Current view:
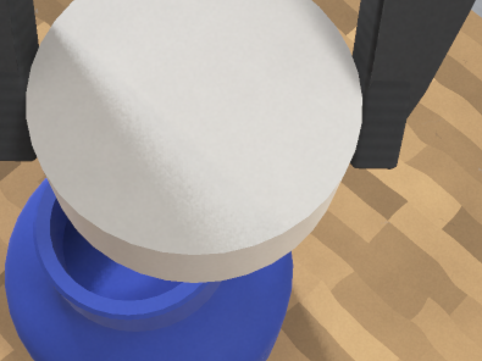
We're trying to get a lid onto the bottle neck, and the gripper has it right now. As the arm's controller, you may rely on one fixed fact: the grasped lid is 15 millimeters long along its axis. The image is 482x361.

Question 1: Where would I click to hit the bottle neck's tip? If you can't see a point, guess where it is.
(131, 221)
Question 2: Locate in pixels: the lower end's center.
(195, 141)
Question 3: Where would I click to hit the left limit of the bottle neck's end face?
(37, 243)
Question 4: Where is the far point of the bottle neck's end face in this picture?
(112, 137)
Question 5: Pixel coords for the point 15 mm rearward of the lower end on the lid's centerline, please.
(195, 96)
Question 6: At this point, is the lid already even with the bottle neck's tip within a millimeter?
No
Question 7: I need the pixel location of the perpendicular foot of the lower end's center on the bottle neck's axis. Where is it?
(99, 134)
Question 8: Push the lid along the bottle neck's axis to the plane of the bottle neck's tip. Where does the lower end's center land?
(203, 226)
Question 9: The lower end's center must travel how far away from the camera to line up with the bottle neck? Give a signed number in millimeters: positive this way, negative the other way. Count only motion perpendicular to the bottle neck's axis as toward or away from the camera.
5.7
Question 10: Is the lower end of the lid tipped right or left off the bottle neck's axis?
Left
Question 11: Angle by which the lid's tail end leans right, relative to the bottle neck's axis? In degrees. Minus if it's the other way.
3
